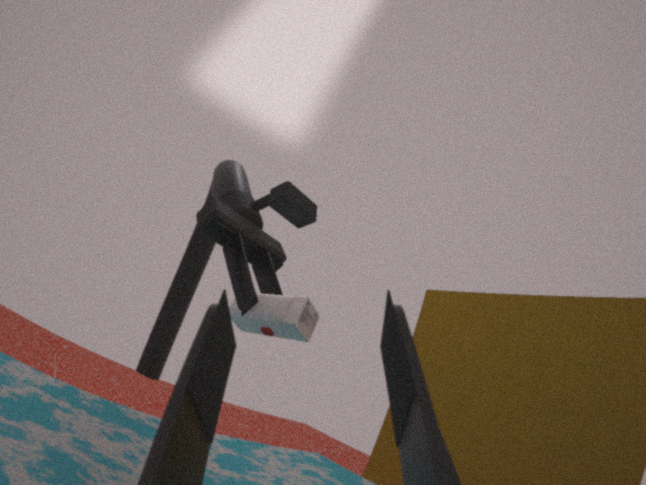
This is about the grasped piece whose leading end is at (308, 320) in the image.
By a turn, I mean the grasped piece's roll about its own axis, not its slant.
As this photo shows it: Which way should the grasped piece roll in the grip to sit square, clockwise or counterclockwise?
Counterclockwise
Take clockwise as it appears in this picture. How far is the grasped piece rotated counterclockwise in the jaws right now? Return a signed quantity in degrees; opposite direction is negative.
-17
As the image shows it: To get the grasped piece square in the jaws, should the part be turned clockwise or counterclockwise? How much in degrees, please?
17 degrees counterclockwise
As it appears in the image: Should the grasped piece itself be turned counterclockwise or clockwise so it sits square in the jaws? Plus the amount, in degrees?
17 degrees counterclockwise
